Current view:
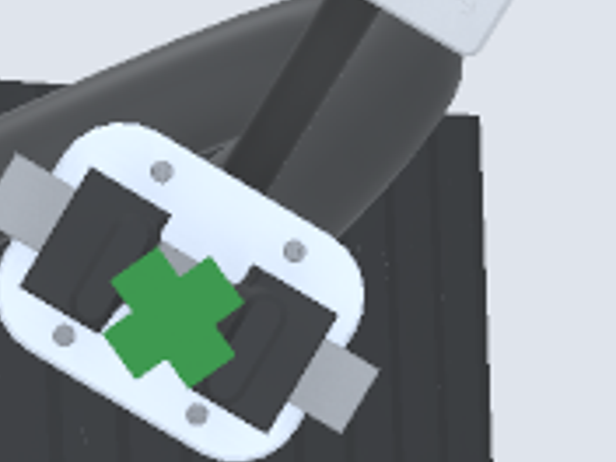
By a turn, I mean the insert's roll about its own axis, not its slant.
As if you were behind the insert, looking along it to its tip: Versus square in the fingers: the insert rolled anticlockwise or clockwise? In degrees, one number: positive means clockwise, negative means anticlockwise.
-24

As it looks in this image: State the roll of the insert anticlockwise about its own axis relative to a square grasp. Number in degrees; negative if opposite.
-24
